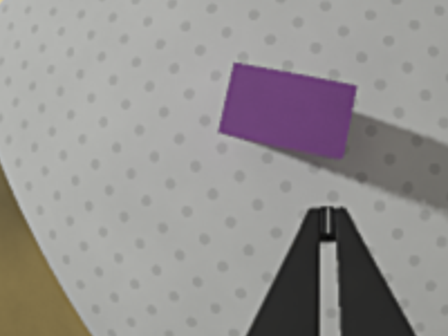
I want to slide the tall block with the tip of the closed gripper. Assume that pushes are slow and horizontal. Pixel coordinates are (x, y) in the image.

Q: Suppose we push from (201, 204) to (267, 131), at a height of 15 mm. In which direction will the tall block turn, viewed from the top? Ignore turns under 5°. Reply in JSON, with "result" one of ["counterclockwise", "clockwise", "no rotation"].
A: {"result": "clockwise"}
